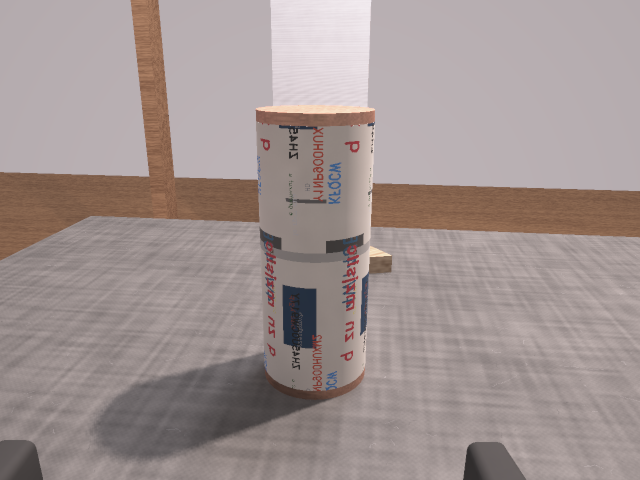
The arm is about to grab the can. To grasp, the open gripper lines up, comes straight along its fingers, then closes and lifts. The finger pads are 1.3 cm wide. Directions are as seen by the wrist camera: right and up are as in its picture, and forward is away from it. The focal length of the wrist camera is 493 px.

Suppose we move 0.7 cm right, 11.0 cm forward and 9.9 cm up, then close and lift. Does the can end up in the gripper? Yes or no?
Yes
